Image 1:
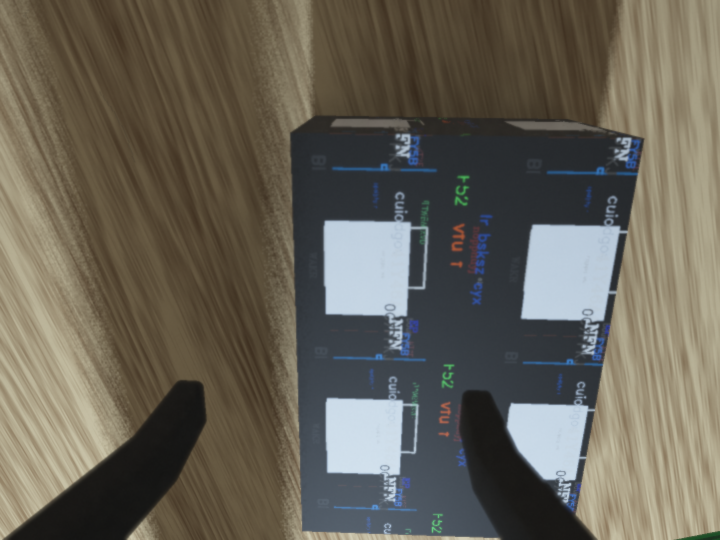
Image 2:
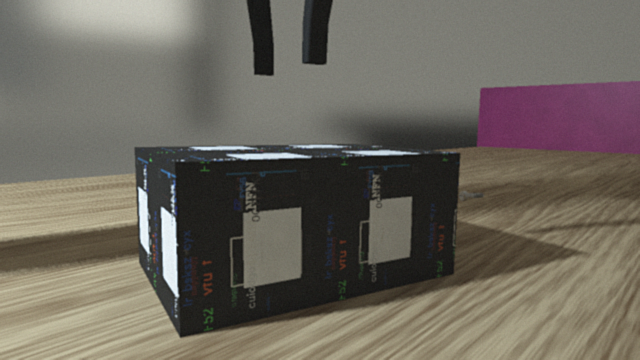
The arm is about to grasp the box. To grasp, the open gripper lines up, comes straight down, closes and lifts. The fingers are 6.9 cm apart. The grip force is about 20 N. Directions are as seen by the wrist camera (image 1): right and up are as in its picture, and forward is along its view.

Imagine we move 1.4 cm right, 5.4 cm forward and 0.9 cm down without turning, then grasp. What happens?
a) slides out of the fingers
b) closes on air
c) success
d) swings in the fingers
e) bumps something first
b
